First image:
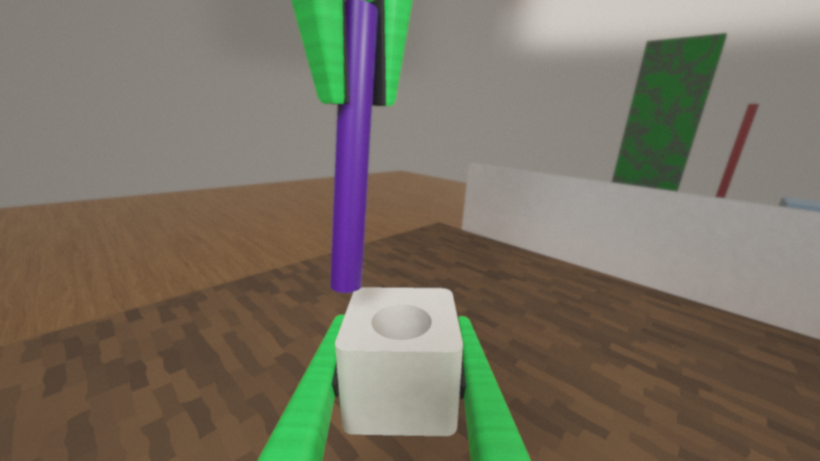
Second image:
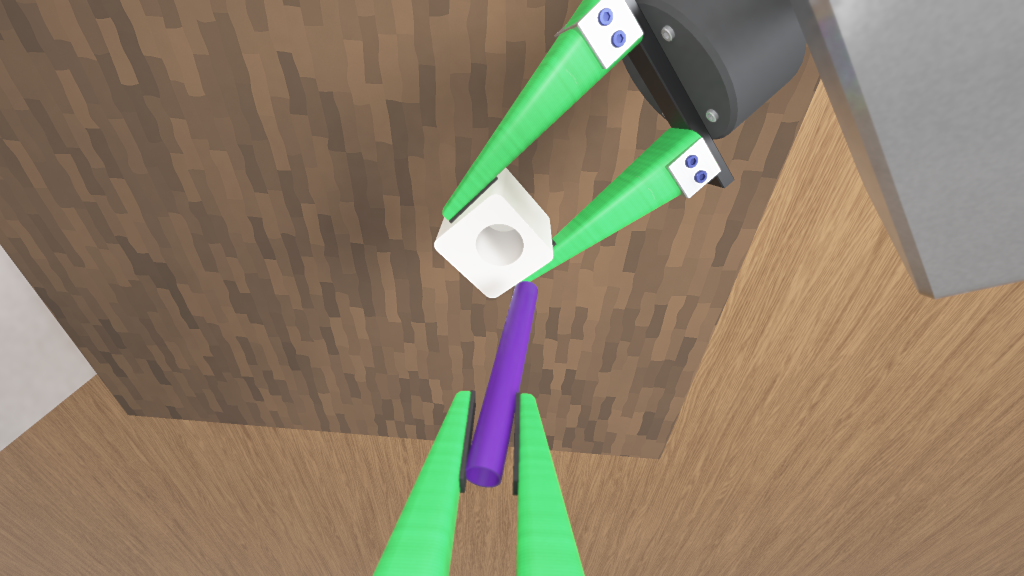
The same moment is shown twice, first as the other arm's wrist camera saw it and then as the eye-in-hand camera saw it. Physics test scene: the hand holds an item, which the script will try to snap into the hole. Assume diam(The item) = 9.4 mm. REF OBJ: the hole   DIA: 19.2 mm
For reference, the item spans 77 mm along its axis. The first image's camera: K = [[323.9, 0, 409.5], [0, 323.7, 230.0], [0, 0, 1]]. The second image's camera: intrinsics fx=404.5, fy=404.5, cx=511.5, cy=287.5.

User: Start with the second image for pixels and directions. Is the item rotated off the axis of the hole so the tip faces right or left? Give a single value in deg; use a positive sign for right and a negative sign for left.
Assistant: 8
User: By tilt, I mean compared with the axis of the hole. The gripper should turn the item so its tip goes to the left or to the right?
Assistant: So the tip goes to the left.
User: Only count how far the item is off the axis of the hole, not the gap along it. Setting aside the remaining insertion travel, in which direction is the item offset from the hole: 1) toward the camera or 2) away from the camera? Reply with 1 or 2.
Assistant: 2
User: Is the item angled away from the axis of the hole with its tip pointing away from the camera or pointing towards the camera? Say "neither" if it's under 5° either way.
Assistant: neither
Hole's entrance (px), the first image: [401, 320]
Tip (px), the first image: [345, 286]
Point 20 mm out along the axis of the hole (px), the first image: [401, 263]
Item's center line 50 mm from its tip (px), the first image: [354, 116]
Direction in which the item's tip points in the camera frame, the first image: [-0.09, 0.97, 0.22]
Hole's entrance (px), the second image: [499, 245]
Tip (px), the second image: [526, 290]
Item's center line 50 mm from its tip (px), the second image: [502, 390]
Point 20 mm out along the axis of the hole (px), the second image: [496, 273]
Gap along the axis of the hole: 12 mm
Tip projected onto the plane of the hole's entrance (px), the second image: [526, 274]
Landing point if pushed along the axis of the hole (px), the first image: [348, 319]
